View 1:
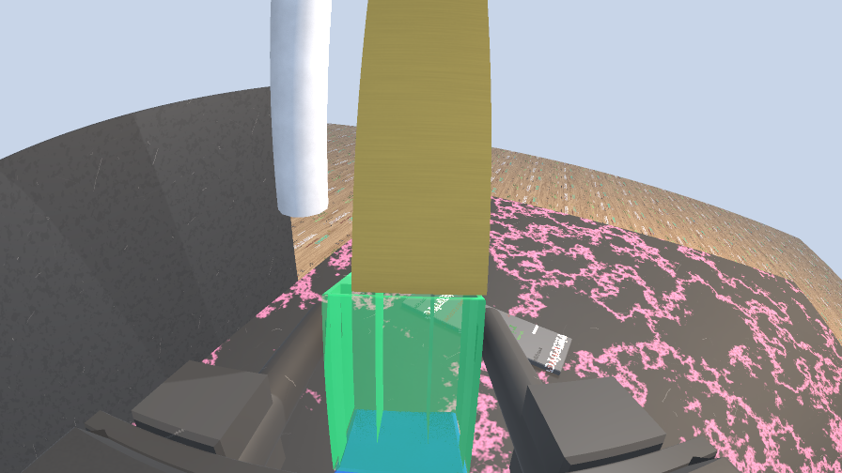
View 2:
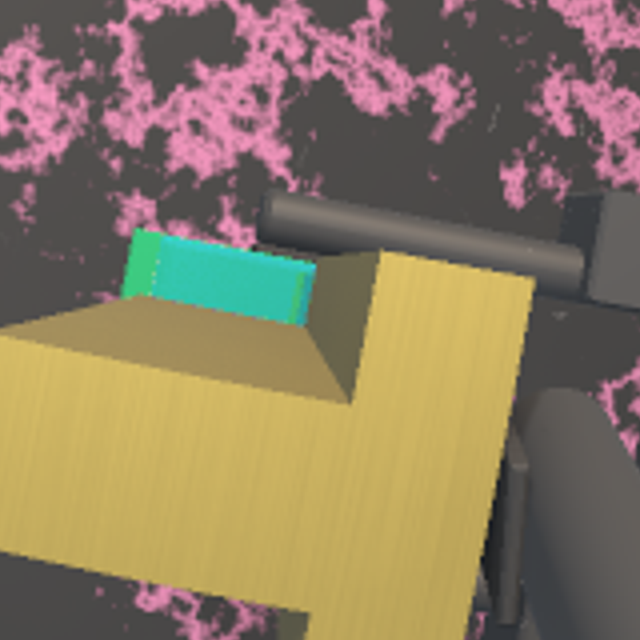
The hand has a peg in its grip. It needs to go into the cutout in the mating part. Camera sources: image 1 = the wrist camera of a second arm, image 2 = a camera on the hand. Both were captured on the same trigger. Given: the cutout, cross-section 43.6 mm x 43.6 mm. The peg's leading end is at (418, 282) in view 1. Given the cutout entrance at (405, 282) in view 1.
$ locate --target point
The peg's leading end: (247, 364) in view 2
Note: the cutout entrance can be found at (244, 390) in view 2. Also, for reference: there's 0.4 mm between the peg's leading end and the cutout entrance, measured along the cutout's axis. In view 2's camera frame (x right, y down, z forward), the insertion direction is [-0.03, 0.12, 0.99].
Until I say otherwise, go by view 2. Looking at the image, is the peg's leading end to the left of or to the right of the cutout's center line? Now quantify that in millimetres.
Right, 0.6 mm

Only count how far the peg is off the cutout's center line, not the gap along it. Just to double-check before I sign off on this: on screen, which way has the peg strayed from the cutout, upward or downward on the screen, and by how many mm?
Upward, 4.5 mm

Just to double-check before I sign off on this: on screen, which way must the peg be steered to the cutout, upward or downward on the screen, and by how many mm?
Downward, 4.5 mm
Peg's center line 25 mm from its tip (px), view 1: (421, 210)
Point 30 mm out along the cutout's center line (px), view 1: (408, 196)
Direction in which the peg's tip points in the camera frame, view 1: [-0.03, 1.00, 0.04]
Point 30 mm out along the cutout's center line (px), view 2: (240, 408)
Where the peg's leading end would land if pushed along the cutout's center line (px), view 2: (247, 364)
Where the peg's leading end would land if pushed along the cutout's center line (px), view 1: (418, 283)
